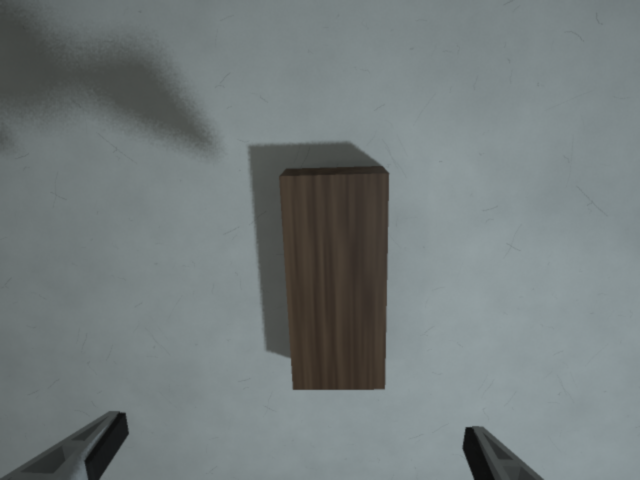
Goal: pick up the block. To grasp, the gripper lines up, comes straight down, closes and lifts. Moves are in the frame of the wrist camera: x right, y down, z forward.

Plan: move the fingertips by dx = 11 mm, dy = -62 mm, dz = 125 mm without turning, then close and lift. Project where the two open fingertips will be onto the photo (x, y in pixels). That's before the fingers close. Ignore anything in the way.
(246, 225) and (407, 229)

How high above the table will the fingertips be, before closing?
17 mm

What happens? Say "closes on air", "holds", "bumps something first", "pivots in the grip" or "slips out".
holds

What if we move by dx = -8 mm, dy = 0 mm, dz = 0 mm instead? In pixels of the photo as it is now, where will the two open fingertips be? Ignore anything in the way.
(101, 422) and (435, 436)

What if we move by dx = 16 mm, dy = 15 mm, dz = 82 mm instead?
(239, 376) and (435, 383)
